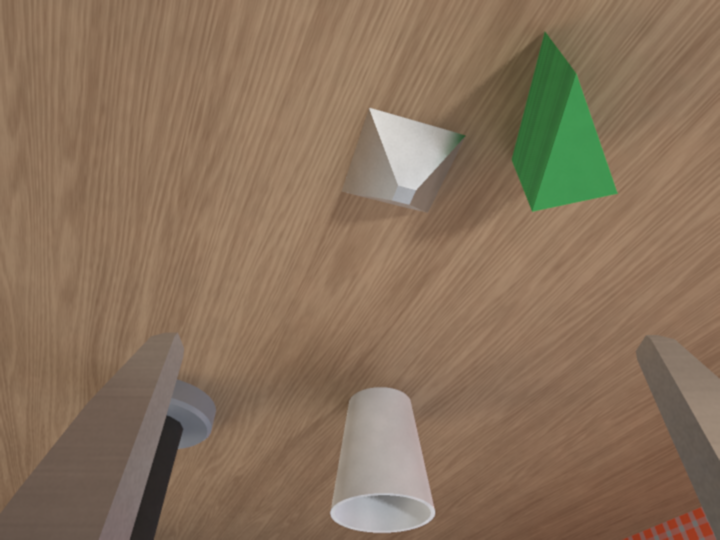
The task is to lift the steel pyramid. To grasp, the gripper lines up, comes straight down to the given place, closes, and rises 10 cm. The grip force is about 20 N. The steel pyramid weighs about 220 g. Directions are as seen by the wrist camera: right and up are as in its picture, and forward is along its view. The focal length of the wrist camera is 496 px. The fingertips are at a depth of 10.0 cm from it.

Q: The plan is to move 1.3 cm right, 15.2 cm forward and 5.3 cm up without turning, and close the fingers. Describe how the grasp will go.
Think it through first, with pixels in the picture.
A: Open fingertips: [313, 194] and [496, 194]
Their height above the table: 1.9 cm
Way in: clear.
The fingers overlap it by 0.9 cm from their tips.
They meet a corner or a slope.
That's too steep for friction to hold.
Answer: It slips out of the fingers as they lift.

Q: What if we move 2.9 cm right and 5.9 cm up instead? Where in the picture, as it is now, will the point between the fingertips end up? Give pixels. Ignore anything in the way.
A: [555, 51]

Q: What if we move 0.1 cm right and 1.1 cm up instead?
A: [415, 285]

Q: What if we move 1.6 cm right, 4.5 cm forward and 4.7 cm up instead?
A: [448, 160]

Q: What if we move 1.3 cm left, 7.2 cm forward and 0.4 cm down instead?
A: [350, 322]
